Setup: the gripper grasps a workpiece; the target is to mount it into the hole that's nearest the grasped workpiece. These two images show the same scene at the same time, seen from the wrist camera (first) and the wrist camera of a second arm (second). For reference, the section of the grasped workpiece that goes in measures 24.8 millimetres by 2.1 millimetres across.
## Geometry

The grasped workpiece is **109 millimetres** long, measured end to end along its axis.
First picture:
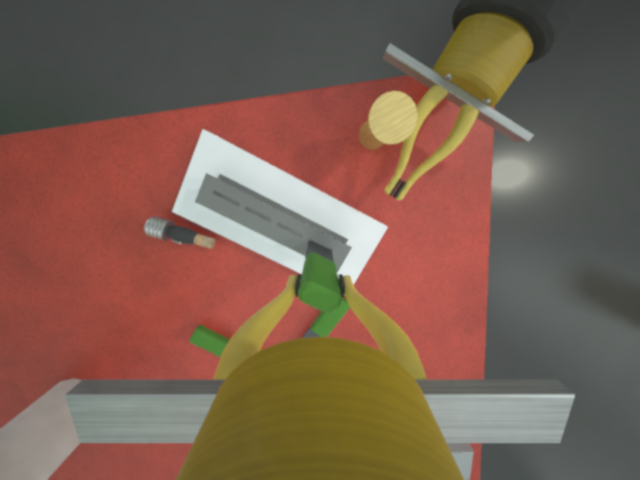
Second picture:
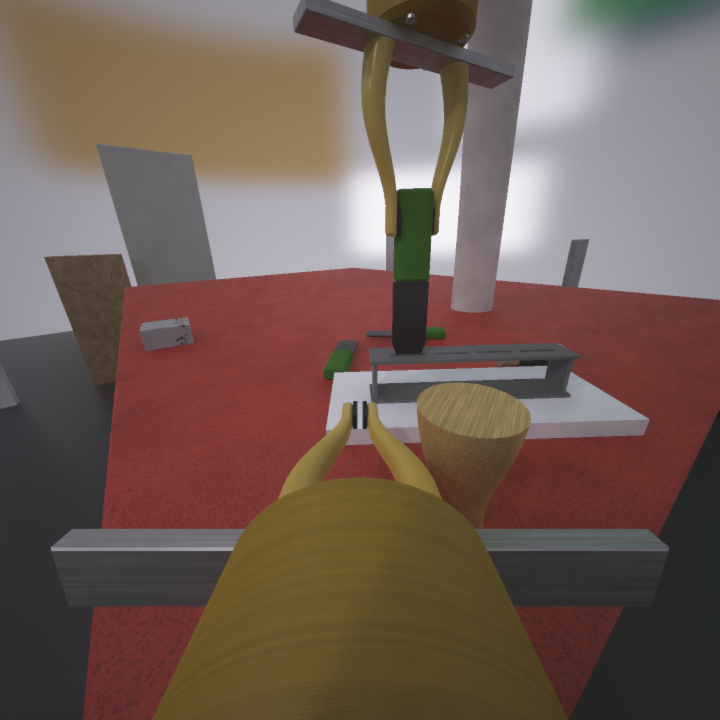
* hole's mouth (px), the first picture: (320, 245)
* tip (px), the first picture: (320, 245)
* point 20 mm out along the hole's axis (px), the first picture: (320, 251)
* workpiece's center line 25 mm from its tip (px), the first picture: (320, 252)
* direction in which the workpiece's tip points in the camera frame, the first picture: [0.00, -0.25, 0.97]
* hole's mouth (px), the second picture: (408, 354)
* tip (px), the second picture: (408, 353)
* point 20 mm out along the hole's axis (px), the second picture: (409, 329)
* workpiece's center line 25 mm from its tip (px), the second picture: (409, 321)
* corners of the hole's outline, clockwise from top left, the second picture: (390, 354), (425, 353), (426, 354), (390, 356)
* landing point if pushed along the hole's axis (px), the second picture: (408, 354)
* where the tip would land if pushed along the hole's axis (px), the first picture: (320, 244)
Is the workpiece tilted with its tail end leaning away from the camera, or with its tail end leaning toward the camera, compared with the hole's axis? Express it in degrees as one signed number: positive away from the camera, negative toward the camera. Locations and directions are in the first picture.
0
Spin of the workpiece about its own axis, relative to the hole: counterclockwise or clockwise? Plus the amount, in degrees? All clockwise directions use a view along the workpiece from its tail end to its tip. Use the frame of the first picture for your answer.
0°
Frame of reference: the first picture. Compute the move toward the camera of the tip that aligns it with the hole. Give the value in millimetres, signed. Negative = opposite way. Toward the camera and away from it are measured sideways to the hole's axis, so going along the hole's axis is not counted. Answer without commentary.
0
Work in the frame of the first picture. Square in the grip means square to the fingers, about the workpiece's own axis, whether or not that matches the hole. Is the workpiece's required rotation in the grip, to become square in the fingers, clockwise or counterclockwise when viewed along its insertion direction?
Counterclockwise
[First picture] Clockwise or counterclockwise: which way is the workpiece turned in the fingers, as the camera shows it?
clockwise
